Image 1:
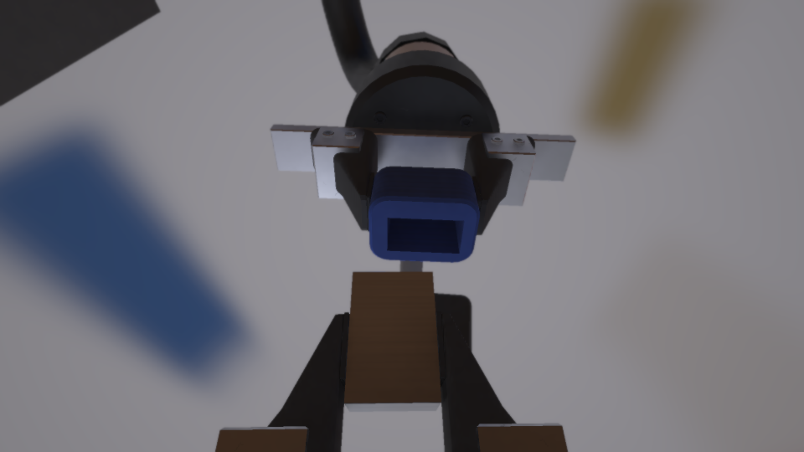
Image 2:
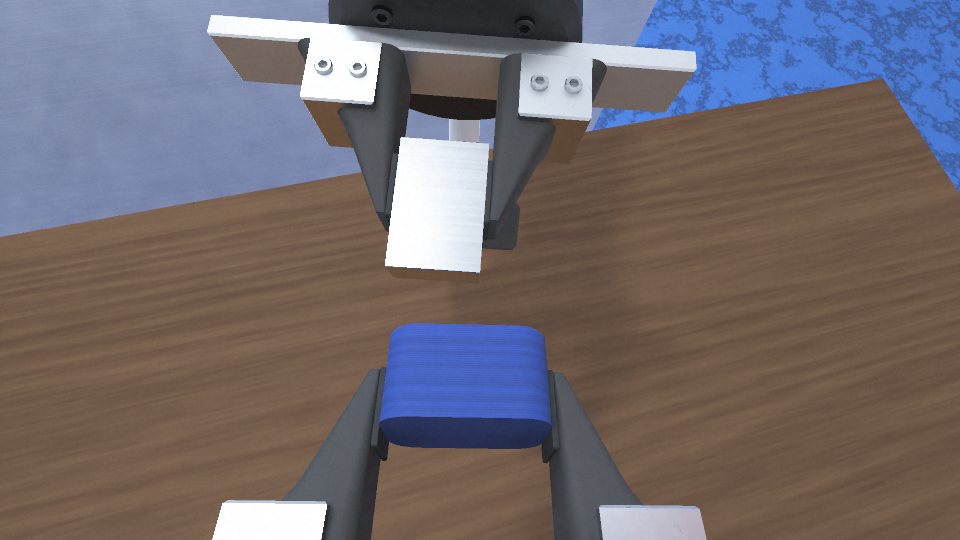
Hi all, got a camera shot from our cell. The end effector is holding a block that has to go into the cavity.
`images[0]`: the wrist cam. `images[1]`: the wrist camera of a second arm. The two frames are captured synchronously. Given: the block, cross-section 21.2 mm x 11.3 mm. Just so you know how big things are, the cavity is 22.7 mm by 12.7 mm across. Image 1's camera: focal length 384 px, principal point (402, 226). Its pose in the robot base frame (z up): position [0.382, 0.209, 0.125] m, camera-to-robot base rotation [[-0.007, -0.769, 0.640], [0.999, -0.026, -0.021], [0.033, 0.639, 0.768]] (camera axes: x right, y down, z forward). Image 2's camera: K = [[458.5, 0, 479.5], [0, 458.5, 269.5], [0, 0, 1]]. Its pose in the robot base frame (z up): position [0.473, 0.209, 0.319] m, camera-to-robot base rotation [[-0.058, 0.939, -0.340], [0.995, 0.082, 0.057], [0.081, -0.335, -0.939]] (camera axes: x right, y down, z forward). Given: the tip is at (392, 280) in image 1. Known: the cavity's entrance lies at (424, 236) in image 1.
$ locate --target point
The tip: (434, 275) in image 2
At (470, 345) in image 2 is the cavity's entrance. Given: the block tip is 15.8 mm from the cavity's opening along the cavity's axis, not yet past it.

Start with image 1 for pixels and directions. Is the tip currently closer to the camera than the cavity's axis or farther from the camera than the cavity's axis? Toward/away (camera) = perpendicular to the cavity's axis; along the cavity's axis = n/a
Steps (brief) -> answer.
Image 1: tip at (392, 280), cavity at (424, 236)
Image 2: tip at (434, 275), cavity at (470, 345)
Let g be the gap along the axis, d the offset away from image 1's camera, and s the offset to the right in image 1
s ≈ -8.9 mm
In image 1 it looks 12.1 mm out along the axis: 0.62 g + 0.79 d + 0.05 s = 12.1
In image 2 it looks 15.9 mm out along the axis: 0.91 g + 0.41 d - 0.01 s = 15.9
Solving: g = 15.8 mm, d = 3.5 mm
Answer: farther

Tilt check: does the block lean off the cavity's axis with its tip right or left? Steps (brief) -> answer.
Tip at (392, 280)
30 mm back along its center line: (392, 397)
If it were straight, that would be at (385, 380)
The difference has a component of 6.0 px right
At about 4.47 px/mm, that's 6.0 / 4.47 = 1.3 mm
Its tail end leans asin(1.3 / 30) = 2° that way, so its tip points left
Answer: left

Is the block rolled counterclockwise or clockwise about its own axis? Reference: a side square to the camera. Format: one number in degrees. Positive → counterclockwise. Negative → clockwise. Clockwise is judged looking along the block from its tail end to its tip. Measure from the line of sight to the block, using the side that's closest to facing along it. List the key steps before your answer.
Across its tip, its midline runs from (354, 280) to (431, 280)
Square to the camera, that would run from (354, 280) to (431, 280)
So it's rolled about 0°
Answer: 0

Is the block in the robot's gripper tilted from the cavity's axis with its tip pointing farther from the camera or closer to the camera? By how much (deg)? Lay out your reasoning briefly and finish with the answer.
If it were straight, the block would be seen about 45° from end-on
It's seen about 64° from end-on
Its tail end leans 64 - 45 = 19° farther from the camera, so its tip points closer to the camera
Answer: closer, 19°

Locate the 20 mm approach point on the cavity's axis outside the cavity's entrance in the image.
(425, 283)

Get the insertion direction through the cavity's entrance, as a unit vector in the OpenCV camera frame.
[0.03, -0.60, 0.80]

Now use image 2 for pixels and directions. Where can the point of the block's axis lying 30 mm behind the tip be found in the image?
(445, 159)

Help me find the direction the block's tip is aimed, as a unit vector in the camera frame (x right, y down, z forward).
[-0.07, 0.97, -0.24]

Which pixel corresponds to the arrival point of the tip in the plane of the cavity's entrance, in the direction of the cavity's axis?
(429, 337)

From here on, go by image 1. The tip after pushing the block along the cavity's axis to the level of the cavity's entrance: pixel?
(395, 244)

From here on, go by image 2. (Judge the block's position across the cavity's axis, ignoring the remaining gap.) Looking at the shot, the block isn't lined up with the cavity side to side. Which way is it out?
Left

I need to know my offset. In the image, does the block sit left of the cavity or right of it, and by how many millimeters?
Left of it, 8.9 mm
